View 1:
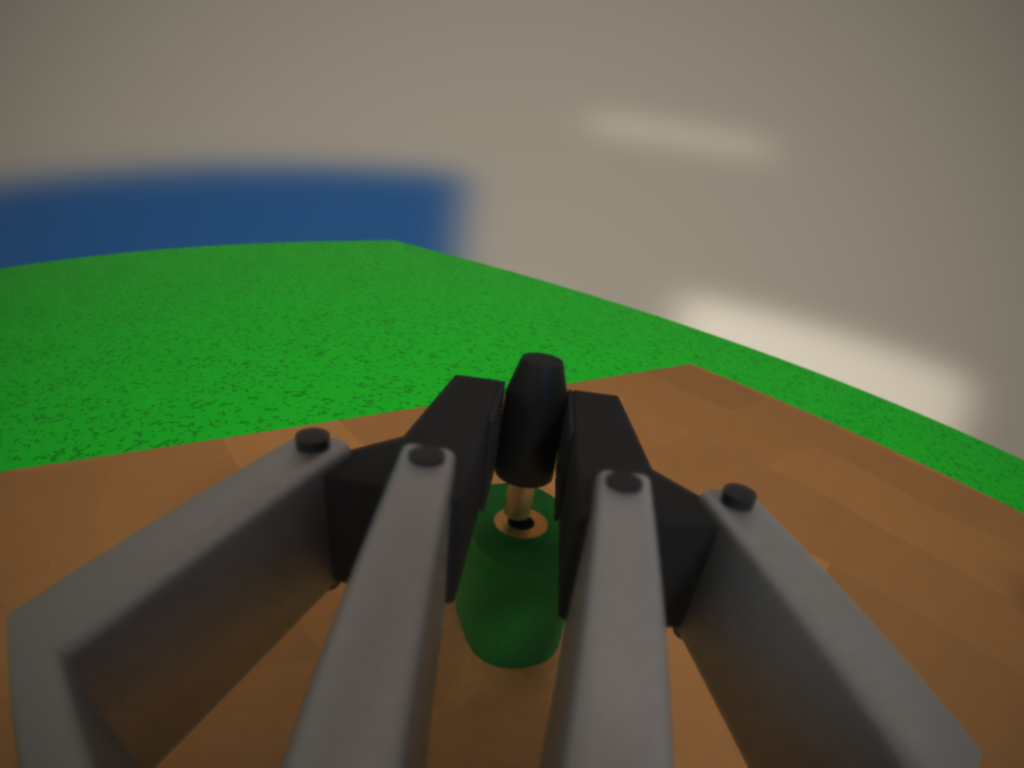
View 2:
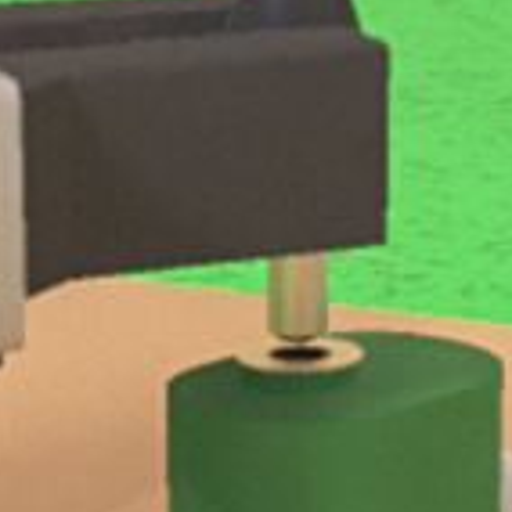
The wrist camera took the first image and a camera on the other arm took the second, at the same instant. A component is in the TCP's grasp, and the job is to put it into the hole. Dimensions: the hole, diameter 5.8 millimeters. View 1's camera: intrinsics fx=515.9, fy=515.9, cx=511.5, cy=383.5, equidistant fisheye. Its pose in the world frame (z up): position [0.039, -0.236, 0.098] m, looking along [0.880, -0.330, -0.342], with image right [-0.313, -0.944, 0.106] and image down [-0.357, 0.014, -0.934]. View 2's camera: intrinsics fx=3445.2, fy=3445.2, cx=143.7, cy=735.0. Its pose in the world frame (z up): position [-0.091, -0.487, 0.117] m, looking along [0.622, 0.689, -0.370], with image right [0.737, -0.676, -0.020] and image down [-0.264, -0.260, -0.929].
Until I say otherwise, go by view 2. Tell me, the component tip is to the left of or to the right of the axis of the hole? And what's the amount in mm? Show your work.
Tip at (297, 336), hole at (299, 354)
Gap along the axis ≈ 1.3 mm
Pushed straight in, it lands at (297, 350)
Its miss has a component of 1.6 px left
Scale that way ≈ 11.07 px/mm
Offset = 1.6 / 11.07 = 0.1 mm
=> 0.1 mm left

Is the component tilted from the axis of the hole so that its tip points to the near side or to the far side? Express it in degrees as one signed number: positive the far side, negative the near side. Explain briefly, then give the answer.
Tip at (297, 336)
20 mm back along its center line: (294, 117)
If it were straight, that would be at (296, 116)
The difference has a component of 1.6 px to the near side
At about 2.32 px/mm, that's 1.6 / 2.32 = 0.7 mm
Its tail end leans asin(0.7 / 20) = 2° that way, so its tip points to the far side
=> 2

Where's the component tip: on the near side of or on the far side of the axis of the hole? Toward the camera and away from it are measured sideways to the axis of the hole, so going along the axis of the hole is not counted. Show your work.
View 2: tip at (297, 336), hole at (299, 354)
View 1: tip at (516, 515), hole at (520, 522)
Let g be the gap along the axis, d the offset away from view 2's camera, and s the offset to the right in view 2
s ≈ -0.1 mm
In view 2 it looks 1.6 mm out along the axis: 0.96 g + 0.27 d = 1.6
In view 1 it looks -1.1 mm across the axis (right is positive): -0.93 d + 0.36 s = -1.1
Solving: g = 1.3 mm, d = 1.1 mm
=> far side
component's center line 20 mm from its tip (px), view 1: (530, 432)
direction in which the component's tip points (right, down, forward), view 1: [-0.13, 0.92, 0.36]
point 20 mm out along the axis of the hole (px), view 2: (298, 134)
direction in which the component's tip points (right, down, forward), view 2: [0.03, 0.92, 0.40]
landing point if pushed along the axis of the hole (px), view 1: (515, 520)
